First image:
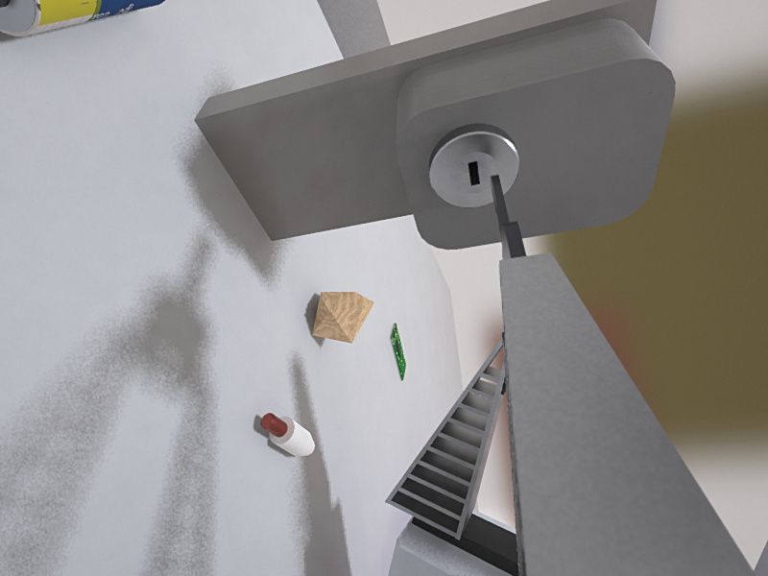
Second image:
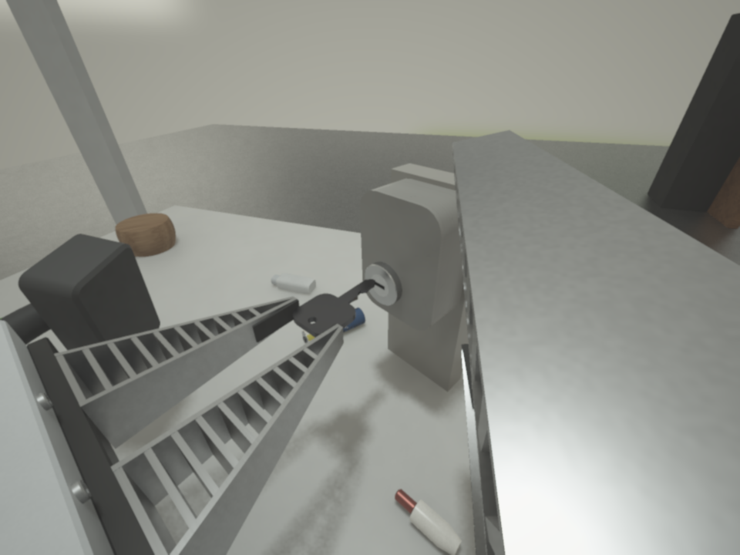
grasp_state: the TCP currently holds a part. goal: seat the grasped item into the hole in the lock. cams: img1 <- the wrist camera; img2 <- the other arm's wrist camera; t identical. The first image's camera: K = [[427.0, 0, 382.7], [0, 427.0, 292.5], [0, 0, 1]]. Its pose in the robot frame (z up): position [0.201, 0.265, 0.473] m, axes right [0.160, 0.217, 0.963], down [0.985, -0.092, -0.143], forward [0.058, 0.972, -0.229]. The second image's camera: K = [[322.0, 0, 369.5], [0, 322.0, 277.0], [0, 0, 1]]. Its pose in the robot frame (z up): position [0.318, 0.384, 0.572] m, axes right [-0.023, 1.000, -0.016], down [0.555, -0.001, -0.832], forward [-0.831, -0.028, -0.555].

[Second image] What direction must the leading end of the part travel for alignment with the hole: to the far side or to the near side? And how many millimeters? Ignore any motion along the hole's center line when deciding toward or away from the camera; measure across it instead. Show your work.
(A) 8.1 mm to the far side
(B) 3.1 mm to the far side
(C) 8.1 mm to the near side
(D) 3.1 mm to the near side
The second image: tip at (373, 281), hole at (379, 285)
The first image: tip at (493, 177), hole at (474, 173)
Let g be the gap along the axis, d the offset away from the second image's camera, and s the offset downward in the second image
s ≈ -3.5 mm
In the second image it looks 1.4 mm out along the axis: 0.81 g + 0.58 d + 0.01 s = 1.4
In the first image it looks 2.2 mm out along the axis: 0.58 g - 0.6 d + 0.56 s = 2.2
Solving: g = 4.0 mm, d = -3.1 mm
Answer: B

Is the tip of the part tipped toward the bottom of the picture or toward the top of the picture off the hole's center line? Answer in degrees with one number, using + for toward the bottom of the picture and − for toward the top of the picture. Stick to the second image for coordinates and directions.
-4

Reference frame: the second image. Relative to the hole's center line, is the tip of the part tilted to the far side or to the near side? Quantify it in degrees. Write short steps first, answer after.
Tip at (373, 281)
30 mm back along its center line: (331, 309)
If it were straight, that would be at (327, 307)
The difference has a component of 2.4 px to the near side
At about 0.97 px/mm, that's 2.4 / 0.97 = 2.5 mm
Its tail end leans asin(2.5 / 30) = 5° that way, so its tip points to the far side
Answer: Far side, 5°

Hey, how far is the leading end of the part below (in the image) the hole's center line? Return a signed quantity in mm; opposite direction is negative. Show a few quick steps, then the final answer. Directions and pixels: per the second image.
Tip at (373, 281), hole at (379, 285)
Gap along the axis ≈ 3.9 mm
Pushed straight in, it lands at (379, 278)
Its miss has a component of 6.7 px toward the top of the picture
Scale that way ≈ 1.92 px/mm
Offset = 6.7 / 1.92 = 3.5 mm
Answer: -3.5
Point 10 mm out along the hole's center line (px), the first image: (477, 196)
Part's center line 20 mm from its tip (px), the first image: (506, 235)
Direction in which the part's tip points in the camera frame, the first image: [0.00, -0.82, 0.57]
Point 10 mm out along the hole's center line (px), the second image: (365, 293)
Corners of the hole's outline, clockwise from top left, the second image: (374, 280), (384, 286), (384, 290), (374, 284)
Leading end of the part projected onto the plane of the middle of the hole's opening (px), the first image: (491, 169)

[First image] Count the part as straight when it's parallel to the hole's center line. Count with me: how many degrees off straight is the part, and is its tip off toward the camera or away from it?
6 degrees, toward the camera.

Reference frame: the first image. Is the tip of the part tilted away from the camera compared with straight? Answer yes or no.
no
